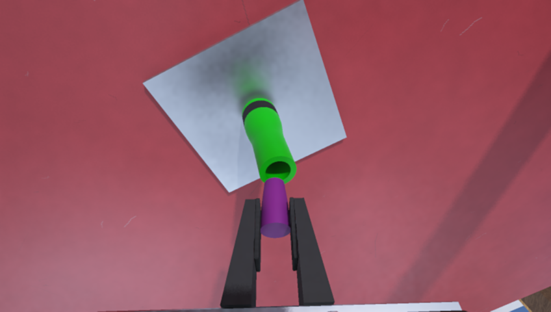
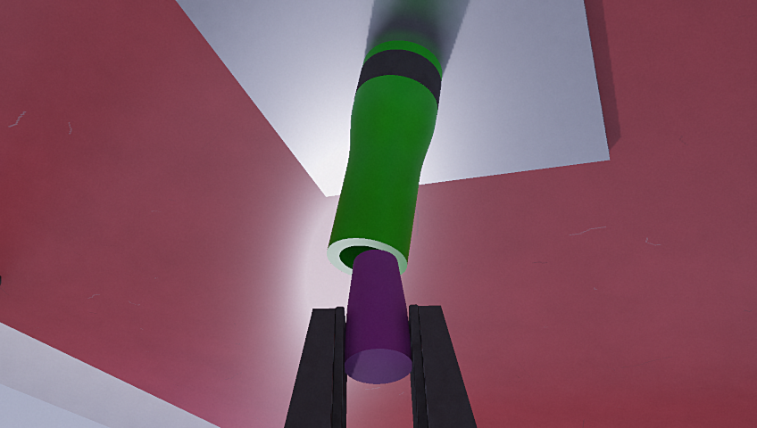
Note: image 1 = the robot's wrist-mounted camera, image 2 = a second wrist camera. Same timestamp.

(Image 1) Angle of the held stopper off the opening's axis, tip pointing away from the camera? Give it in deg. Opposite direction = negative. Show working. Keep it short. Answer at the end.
Tip at (274, 183)
20 mm back along its center line: (275, 216)
If it were straight, that would be at (282, 211)
The difference has a component of 3.7 px away from the camera
At about 1.41 px/mm, that's 3.7 / 1.41 = 2.6 mm
Its back end leans asin(2.6 / 20) = 7° that way, so its tip points toward the camera
Final answer: -7
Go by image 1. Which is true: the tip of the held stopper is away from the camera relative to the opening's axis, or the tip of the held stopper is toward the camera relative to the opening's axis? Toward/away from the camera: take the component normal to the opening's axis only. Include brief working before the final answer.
Image 1: tip at (274, 183), opening at (278, 171)
Image 2: tip at (375, 264), opening at (366, 260)
Let g be the gap along the axis, d the offset away from image 1's camera, and s the offset to the right in image 1
s ≈ -3.9 mm
In image 1 it looks 5.5 mm out along the axis: 0.65 g + 0.76 d + 0.02 s = 5.5
In image 2 it looks 0.5 mm out along the axis: 0.87 g - 0.46 d + 0.16 s = 0.5
Solving: g = 3.6 mm, d = 4.3 mm
Final answer: Away
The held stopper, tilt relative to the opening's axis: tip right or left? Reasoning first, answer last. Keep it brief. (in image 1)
Tip at (274, 183)
20 mm back along its center line: (275, 216)
If it were straight, that would be at (282, 211)
The difference has a component of 8.7 px left
At about 2.1 px/mm, that's 8.7 / 2.1 = 4.1 mm
Its back end leans asin(4.1 / 20) = 12° that way, so its tip points right
Final answer: Right
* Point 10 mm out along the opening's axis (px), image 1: (282, 183)
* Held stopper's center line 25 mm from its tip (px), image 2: (378, 357)
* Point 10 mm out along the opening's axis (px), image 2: (359, 296)
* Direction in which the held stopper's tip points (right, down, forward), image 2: [-0.02, -0.72, 0.69]
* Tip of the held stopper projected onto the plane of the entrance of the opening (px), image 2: (377, 251)
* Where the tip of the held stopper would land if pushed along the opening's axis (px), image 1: (273, 179)
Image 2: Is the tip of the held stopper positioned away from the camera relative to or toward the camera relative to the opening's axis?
Toward
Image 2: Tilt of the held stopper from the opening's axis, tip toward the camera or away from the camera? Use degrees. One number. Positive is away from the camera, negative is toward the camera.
+11
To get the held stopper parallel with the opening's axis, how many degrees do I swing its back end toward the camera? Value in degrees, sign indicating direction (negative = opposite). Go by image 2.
-11
